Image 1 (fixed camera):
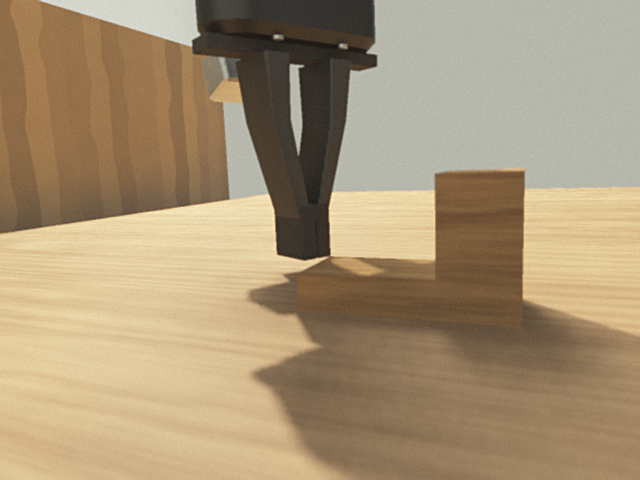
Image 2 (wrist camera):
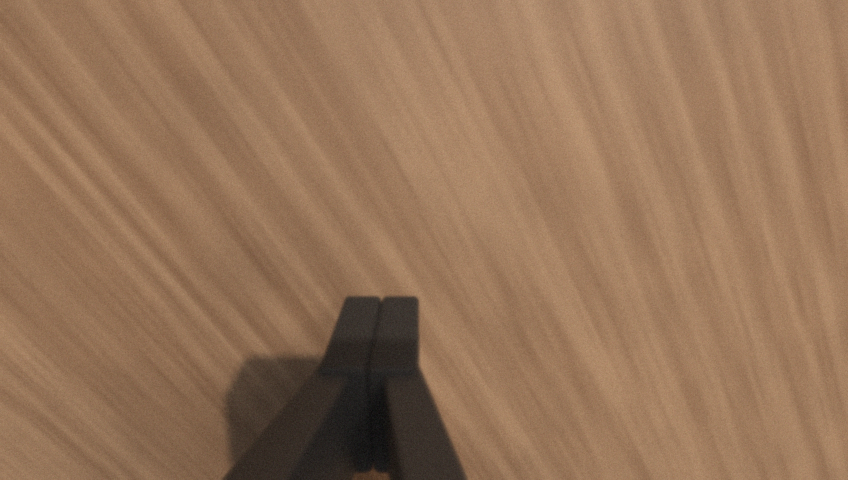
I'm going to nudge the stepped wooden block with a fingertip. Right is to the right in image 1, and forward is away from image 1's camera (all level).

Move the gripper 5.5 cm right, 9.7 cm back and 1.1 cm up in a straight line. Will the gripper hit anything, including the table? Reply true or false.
true
